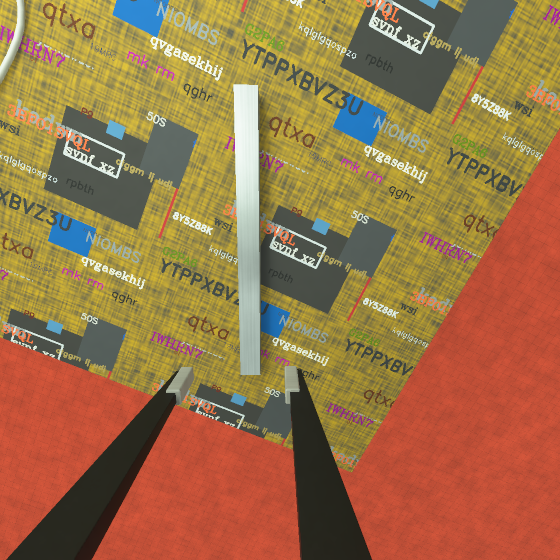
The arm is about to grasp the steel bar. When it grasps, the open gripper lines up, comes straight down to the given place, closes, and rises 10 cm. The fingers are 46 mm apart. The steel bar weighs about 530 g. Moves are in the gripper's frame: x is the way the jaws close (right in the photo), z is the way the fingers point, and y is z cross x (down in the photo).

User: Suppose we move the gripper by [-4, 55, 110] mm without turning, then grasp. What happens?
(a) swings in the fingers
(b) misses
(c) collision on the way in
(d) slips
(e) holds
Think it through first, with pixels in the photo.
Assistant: Open fingertips: [228, 364] and [277, 364]
Their height above the table: 9 mm
Way in: clear.
The fingers overlap it by 7 mm from their tips.
Width at the pads: 17 mm
Once gripped, the pads press on it head-on.
Weight: about 530 g
Center of mass: [249, 244], 111 mm horizontally from the middle of where it's gripped
That's more twist than the pads can resist.
Answer: a
